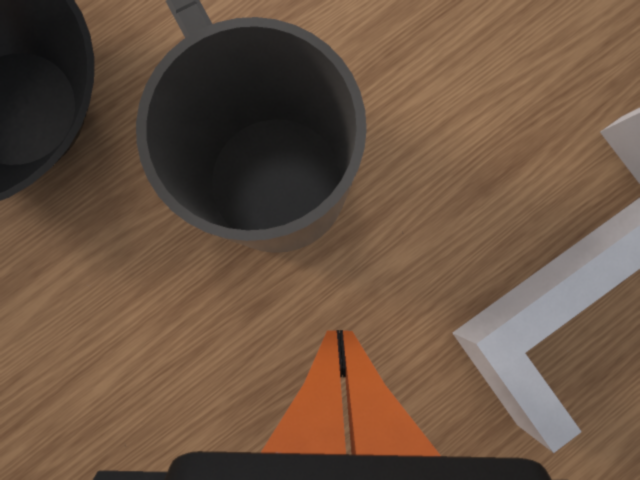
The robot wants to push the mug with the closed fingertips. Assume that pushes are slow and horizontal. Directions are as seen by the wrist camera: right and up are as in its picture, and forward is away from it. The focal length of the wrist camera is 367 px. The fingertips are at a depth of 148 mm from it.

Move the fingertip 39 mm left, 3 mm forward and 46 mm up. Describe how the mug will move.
It slides, and turns clockwise by about 10° (seen from above).
